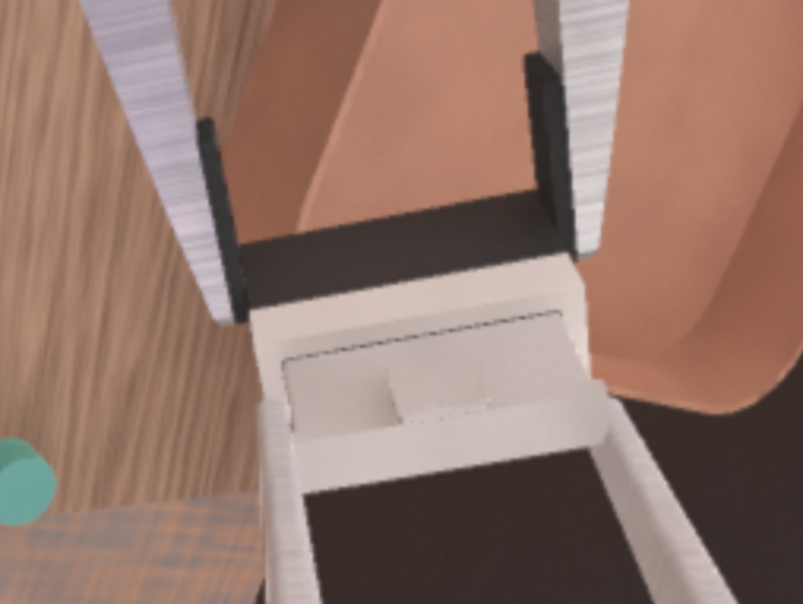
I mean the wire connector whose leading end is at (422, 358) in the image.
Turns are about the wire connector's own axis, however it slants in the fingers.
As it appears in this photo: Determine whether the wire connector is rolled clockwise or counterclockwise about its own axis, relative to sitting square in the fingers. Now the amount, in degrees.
Counterclockwise, 12°
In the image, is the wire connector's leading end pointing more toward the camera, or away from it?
Away
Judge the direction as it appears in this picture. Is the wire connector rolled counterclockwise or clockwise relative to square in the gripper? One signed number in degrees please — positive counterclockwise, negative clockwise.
12
